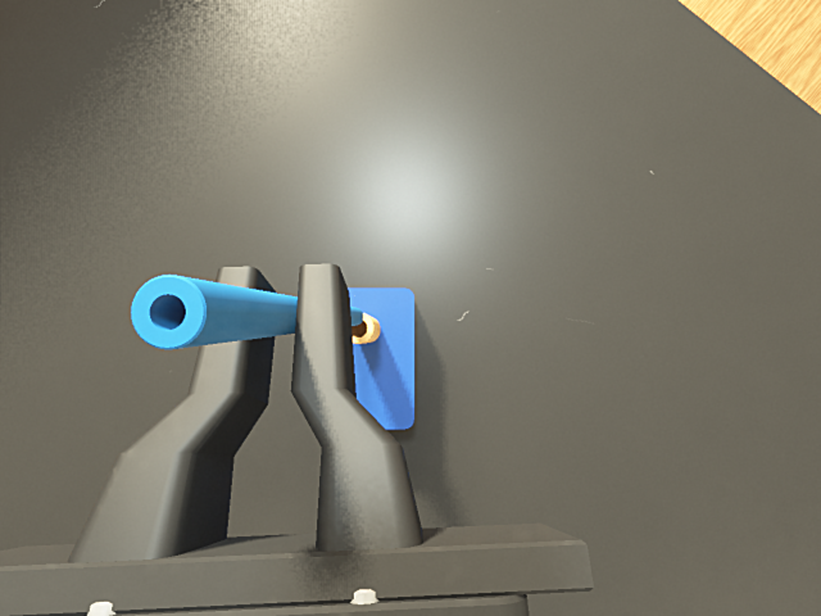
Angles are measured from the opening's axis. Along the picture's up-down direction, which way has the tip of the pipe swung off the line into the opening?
Upward

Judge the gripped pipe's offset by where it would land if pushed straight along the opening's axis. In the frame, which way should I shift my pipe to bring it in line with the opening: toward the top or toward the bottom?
bottom
